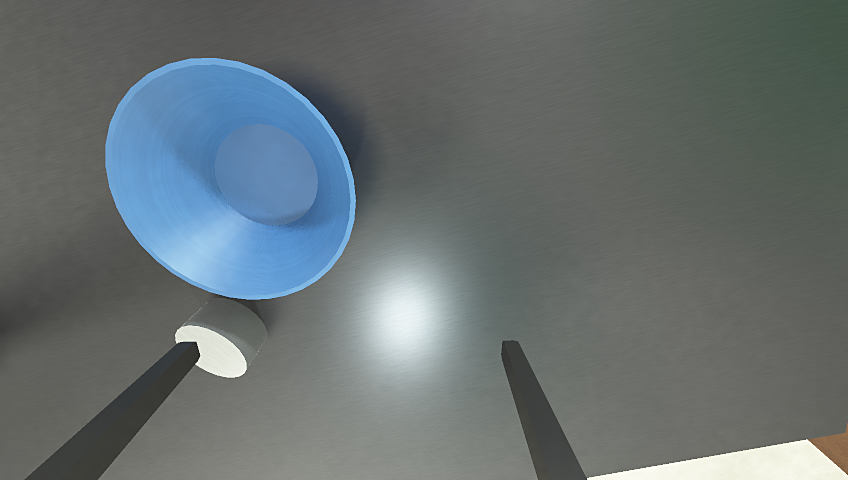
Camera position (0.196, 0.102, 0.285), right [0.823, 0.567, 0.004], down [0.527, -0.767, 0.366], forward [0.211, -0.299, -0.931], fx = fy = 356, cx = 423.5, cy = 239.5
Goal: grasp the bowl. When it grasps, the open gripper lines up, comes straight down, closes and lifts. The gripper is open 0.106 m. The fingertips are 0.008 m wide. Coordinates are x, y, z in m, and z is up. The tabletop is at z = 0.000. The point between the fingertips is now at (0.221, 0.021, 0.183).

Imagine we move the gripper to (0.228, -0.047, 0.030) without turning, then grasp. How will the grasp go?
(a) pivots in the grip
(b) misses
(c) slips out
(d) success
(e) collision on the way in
b

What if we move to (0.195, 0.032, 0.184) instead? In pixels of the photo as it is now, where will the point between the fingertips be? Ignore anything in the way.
(297, 290)

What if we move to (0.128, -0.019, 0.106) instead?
(186, 223)

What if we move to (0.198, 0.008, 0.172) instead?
(287, 322)
